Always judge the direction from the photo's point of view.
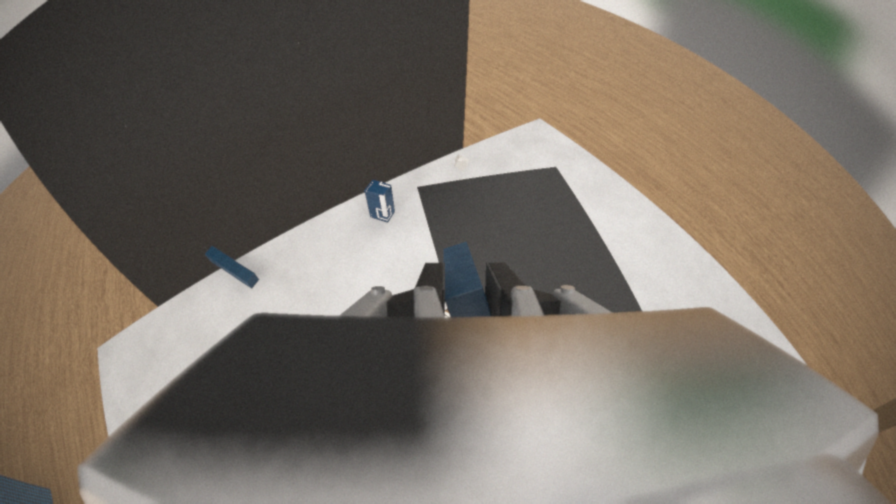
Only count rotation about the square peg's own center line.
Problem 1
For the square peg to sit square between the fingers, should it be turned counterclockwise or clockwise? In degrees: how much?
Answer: 17.8 degrees clockwise
